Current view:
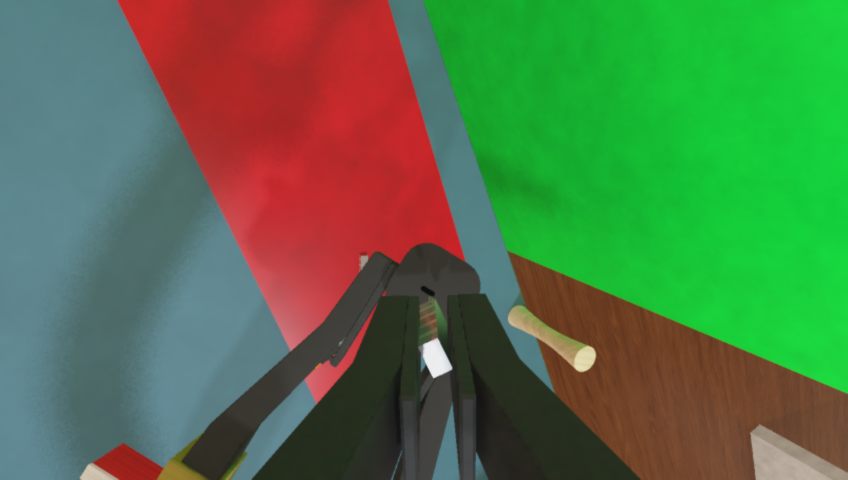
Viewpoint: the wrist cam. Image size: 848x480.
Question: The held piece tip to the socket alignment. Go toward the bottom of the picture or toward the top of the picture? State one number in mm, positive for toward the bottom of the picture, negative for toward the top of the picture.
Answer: -2.4
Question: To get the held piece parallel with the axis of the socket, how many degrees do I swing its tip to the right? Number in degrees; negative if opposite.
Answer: -1
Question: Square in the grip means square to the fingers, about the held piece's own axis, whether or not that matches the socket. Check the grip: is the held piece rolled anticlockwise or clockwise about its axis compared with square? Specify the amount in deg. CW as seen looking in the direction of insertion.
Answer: 24 degrees anticlockwise
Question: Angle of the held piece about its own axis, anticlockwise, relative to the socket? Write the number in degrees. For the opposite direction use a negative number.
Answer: -33
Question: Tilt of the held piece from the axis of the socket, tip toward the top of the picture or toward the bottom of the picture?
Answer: Up
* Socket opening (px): (427, 291)
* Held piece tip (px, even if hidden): (432, 302)
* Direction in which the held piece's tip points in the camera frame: [0.01, -0.14, 0.99]
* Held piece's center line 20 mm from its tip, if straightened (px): (435, 312)
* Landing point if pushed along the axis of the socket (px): (431, 299)
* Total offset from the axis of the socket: 2.7 mm
